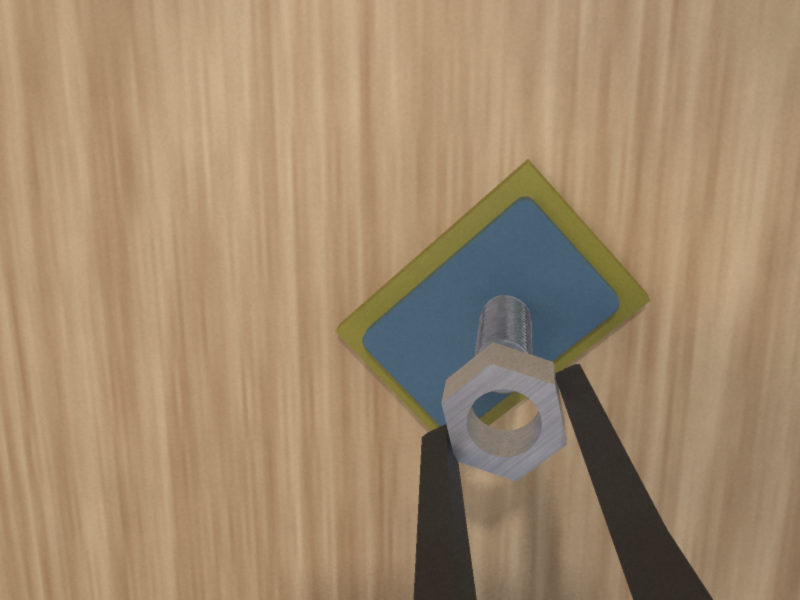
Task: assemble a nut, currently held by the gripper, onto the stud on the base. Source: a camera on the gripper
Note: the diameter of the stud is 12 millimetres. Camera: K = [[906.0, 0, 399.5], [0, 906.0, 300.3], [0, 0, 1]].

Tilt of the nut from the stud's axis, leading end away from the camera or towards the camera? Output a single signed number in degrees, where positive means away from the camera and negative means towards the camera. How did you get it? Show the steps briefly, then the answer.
If it were straight, the nut would be seen about 24° from end-on
It's seen about 24° from end-on
Its tail end leans 24 - 24 = 0°
=> 0

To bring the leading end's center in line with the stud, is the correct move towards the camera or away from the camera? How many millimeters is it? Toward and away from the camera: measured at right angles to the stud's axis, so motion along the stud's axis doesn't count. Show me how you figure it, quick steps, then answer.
Leading end at (505, 398), stud at (502, 367)
Gap along the axis ≈ 18.9 mm
Pushed straight on, it lands at (507, 359)
Its miss has a component of 8.0 px towards the camera
Scale that way ≈ 4.67 px/mm
Offset = 8.0 / 4.67 = 1.7 mm
=> Away, 1.7 mm

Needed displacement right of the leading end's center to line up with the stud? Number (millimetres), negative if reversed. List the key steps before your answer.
Leading end at (505, 398), stud at (502, 367)
Gap along the axis ≈ 18.9 mm
Pushed straight on, it lands at (507, 359)
Its miss has a component of 3.9 px right
Scale that way ≈ 5.06 px/mm
Offset = 3.9 / 5.06 = 0.8 mm
=> -0.8

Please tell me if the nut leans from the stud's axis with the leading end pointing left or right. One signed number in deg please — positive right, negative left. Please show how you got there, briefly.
Leading end at (505, 398)
10 mm back along its center line: (504, 423)
If it were straight, that would be at (504, 422)
The difference has a component of 0.1 px left
At about 5.97 px/mm, that's 0.1 / 5.97 = 0.0 mm
Its tail end leans asin(0.0 / 10) = 0° that way
=> 0

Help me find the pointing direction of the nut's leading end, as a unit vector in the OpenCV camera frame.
[0.13, -0.31, 0.94]

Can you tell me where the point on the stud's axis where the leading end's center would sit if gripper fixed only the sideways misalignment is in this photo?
(500, 407)
